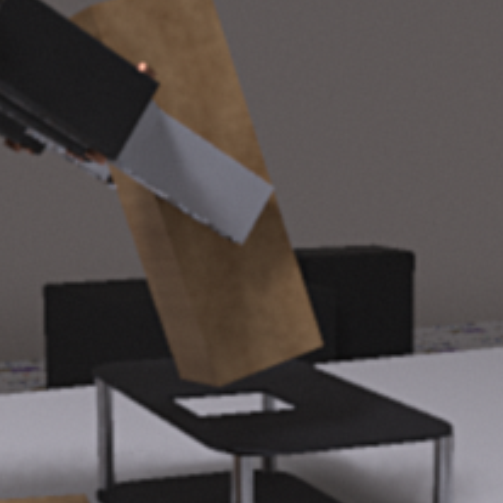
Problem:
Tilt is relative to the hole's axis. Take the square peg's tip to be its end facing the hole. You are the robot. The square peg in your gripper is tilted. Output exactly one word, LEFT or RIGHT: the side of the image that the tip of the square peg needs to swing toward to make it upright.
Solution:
LEFT

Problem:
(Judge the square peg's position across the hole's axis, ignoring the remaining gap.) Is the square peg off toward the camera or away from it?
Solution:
toward

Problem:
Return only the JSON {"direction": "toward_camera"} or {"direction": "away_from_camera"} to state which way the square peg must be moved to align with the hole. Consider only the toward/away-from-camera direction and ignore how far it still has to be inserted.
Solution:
{"direction": "away_from_camera"}

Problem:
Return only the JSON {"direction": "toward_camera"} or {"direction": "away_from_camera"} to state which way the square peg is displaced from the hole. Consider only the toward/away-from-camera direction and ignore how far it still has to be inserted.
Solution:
{"direction": "toward_camera"}

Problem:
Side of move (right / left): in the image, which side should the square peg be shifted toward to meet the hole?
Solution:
Left
